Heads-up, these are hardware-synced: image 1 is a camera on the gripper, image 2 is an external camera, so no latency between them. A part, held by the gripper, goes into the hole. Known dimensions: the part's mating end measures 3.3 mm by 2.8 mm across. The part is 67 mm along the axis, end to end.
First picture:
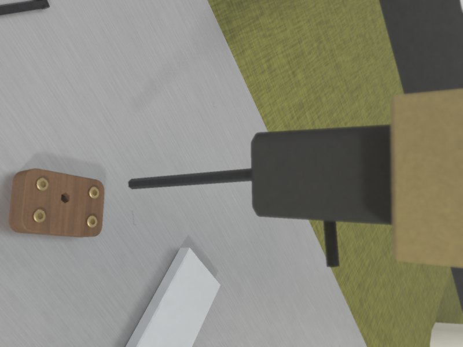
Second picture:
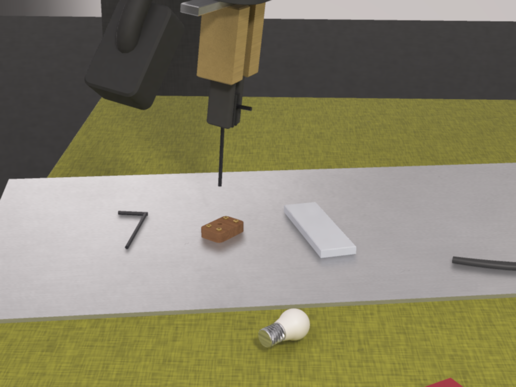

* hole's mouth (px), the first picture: (65, 197)
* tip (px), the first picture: (131, 184)
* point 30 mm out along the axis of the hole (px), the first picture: (123, 190)
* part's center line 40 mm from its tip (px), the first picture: (237, 175)
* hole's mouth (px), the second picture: (219, 224)
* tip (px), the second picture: (219, 186)
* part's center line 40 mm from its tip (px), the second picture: (222, 136)
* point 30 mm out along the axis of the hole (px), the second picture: (219, 187)
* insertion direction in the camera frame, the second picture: [-0.01, 0.93, 0.36]
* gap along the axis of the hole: 29.9 mm
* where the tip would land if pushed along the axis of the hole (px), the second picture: (220, 222)
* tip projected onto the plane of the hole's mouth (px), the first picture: (73, 192)
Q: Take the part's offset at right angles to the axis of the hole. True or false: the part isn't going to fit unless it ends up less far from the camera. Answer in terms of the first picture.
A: True
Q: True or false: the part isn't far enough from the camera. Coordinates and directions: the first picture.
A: False
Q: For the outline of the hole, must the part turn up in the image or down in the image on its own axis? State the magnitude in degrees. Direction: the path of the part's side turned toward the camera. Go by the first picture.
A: Can't tell exactly from this view: somewhere between 35° up and 6° up. A closer look or another angle would help.
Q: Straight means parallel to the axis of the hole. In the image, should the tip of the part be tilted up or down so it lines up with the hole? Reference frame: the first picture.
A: down
